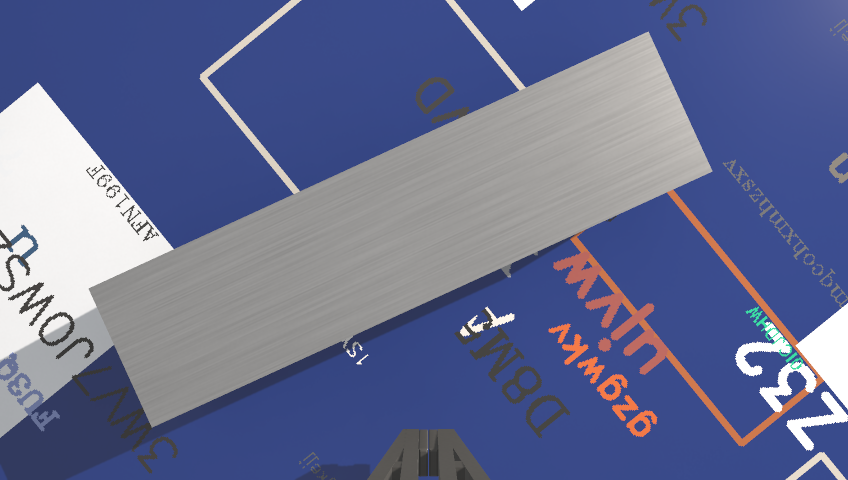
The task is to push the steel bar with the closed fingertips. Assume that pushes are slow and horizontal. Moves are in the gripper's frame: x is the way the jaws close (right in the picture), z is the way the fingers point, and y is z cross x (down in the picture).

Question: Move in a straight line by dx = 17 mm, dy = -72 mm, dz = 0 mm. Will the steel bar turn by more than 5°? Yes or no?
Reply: Yes

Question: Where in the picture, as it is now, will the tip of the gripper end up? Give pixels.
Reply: (491, 170)
